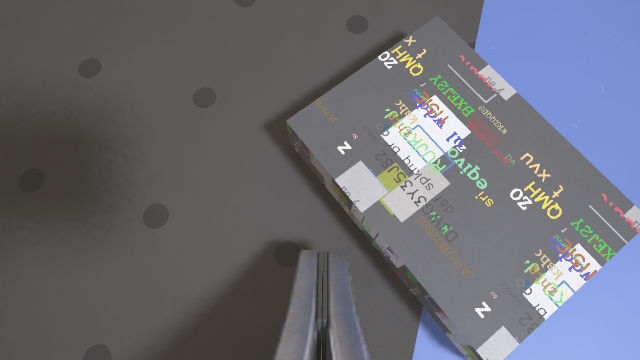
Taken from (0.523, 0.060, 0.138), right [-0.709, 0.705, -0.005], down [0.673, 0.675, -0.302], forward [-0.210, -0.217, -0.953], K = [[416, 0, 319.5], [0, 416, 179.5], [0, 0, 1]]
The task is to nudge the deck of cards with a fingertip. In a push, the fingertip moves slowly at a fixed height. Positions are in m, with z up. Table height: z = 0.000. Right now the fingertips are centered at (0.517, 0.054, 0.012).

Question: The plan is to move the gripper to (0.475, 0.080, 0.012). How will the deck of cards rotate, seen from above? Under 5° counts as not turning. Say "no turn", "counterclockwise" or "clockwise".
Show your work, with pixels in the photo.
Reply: The push goes from (322, 280) to (480, 242).
In the photo, it goes mostly right.
The center of mass is at (452, 178).
The push's line passes below the center of mass.
Pushing right, below the center of mass, turns it counterclockwise.
Answer: counterclockwise

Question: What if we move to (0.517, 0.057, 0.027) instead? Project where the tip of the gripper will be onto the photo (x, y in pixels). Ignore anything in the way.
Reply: (330, 284)
